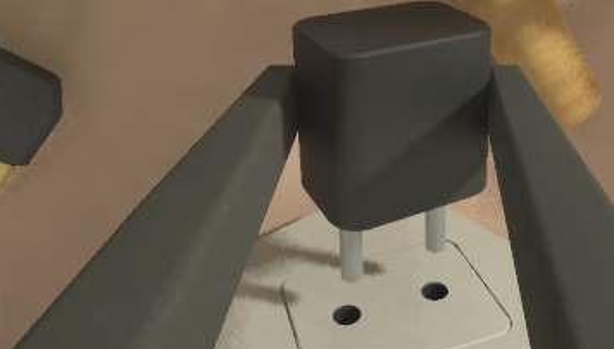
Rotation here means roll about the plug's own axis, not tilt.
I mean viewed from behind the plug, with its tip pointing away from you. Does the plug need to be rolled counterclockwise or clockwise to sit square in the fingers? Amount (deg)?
30° clockwise
